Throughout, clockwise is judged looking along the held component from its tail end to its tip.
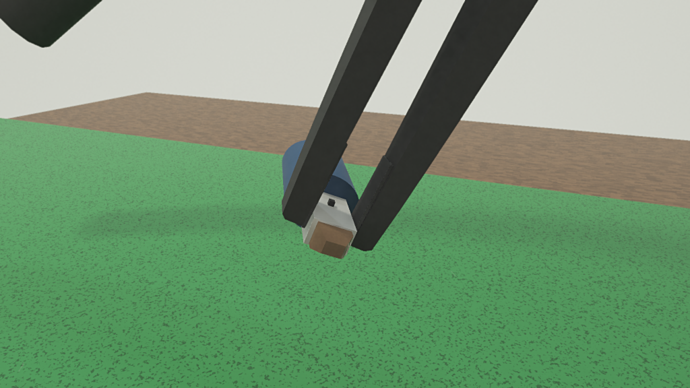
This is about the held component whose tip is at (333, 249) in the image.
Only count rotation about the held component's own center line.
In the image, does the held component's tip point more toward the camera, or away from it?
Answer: Toward
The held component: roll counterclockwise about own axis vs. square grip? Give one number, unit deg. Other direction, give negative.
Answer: -5
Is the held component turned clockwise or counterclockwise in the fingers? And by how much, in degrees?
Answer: 5° clockwise
